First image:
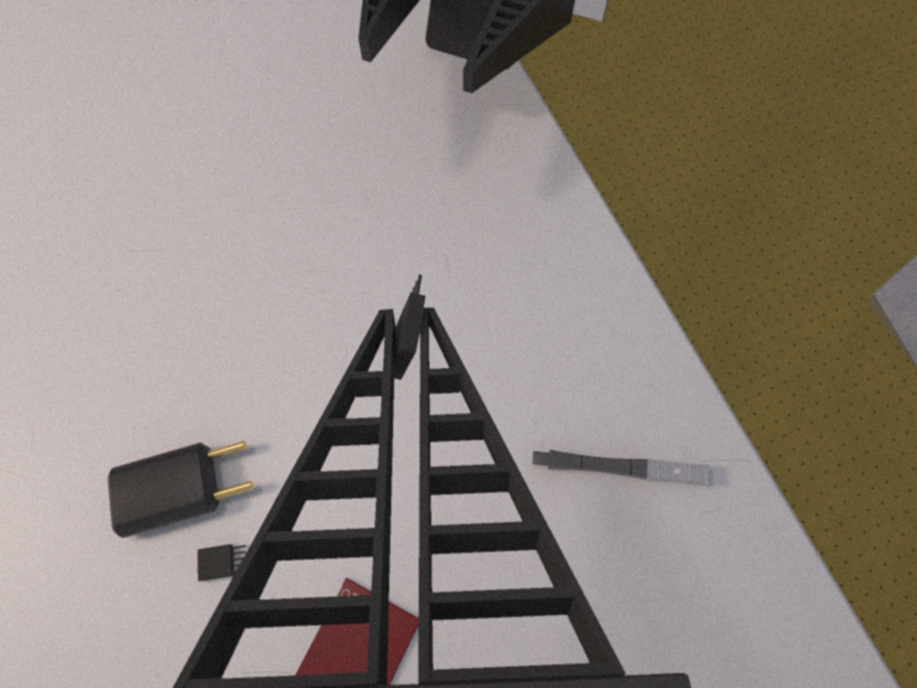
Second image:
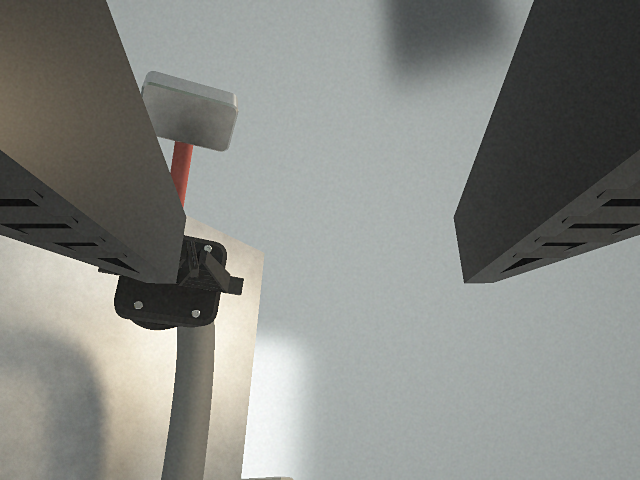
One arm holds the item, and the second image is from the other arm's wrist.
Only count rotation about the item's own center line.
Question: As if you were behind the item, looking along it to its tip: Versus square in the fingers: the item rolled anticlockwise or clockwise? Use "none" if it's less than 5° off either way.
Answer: Clockwise

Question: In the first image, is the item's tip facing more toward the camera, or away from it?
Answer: Away

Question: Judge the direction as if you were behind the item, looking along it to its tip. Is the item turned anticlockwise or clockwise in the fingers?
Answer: Clockwise

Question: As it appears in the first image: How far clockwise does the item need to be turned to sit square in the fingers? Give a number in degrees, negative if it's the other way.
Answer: -19
